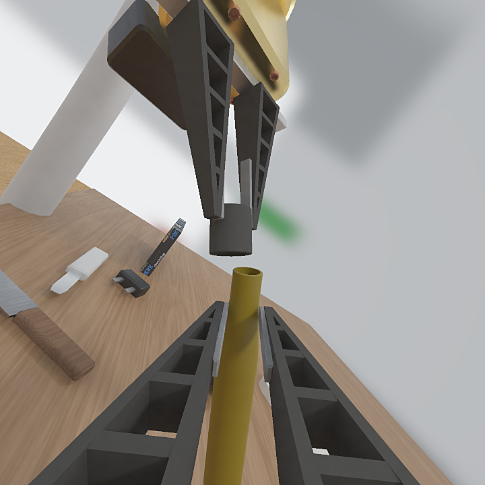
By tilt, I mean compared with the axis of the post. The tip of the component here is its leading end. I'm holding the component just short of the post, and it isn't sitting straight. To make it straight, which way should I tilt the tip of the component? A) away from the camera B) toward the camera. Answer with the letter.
A
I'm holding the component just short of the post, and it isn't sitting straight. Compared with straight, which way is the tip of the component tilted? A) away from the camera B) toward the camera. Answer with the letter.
B
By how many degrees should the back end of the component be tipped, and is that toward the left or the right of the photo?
7°, toward the right.
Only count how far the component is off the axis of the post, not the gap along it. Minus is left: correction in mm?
8 mm
